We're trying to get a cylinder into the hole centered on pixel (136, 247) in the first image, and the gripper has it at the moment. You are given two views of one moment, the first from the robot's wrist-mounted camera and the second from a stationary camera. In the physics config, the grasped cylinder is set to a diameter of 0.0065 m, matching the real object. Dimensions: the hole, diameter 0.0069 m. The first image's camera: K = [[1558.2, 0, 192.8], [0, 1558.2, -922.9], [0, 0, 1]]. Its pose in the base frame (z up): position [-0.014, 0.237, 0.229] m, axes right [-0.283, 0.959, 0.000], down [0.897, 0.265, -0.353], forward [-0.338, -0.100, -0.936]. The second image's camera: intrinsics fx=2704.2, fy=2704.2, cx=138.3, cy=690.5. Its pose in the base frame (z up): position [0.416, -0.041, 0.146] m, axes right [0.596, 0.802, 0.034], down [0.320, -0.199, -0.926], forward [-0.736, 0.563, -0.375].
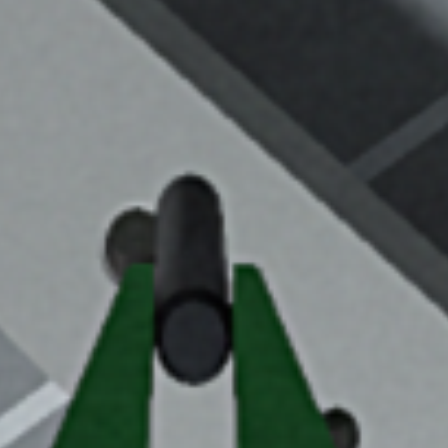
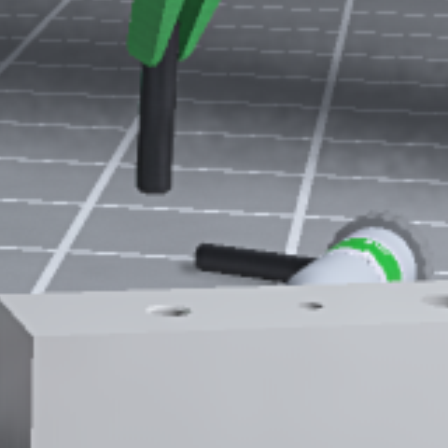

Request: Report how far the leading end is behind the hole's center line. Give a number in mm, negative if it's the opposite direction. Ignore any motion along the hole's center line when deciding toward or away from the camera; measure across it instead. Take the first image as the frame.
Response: -8.8

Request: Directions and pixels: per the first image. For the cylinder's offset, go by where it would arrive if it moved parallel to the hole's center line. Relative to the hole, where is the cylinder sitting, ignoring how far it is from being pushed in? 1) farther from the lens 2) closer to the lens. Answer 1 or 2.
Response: 2

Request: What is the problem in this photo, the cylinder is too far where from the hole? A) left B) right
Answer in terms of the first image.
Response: B

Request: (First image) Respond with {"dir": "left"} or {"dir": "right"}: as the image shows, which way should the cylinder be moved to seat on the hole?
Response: {"dir": "left"}
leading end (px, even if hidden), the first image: (189, 210)
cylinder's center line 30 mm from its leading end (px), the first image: (193, 336)
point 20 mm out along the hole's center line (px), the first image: (129, 320)
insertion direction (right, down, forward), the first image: [0.00, 0.35, 0.94]
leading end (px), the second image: (153, 192)
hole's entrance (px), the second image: (168, 310)
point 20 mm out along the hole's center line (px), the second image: (173, 198)
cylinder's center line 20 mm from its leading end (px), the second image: (158, 78)
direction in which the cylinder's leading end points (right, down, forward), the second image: [-0.05, 0.93, 0.37]
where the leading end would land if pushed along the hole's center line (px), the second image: (149, 296)
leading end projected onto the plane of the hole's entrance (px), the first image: (189, 153)

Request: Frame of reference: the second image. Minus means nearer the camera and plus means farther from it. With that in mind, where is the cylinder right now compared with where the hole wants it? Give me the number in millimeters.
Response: +9.6 mm

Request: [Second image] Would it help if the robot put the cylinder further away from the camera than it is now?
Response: No

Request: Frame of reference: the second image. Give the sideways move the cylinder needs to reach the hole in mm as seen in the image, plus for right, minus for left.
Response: +3.6 mm
